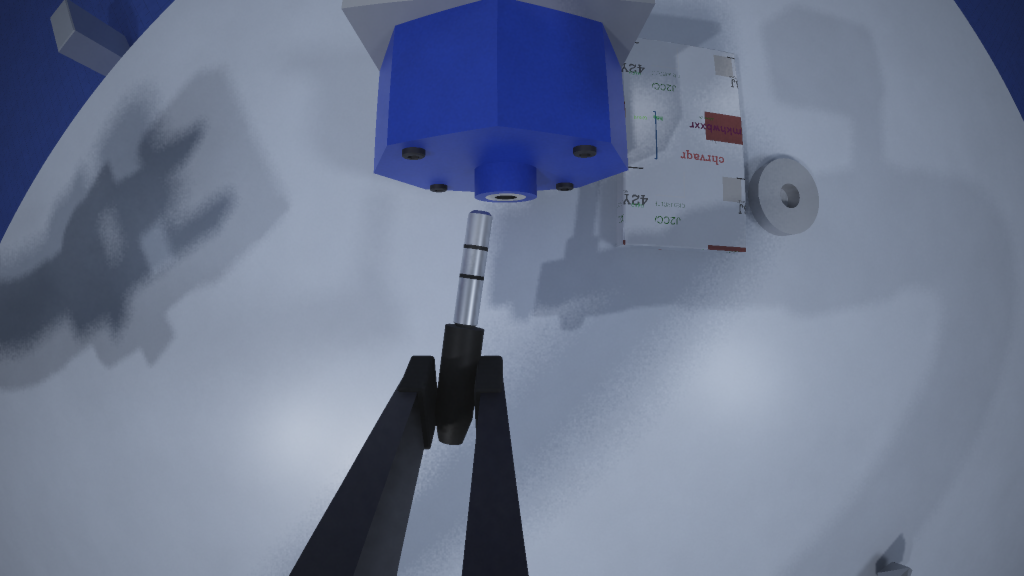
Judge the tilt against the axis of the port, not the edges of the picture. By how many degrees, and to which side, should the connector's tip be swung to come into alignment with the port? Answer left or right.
8.5 degrees, left
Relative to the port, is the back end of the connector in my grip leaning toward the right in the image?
No
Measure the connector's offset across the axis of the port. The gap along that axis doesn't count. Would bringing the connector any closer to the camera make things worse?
Yes
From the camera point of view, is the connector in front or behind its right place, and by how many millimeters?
In front, 16.0 mm
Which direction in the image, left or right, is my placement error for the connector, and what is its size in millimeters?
Left, 6.8 mm
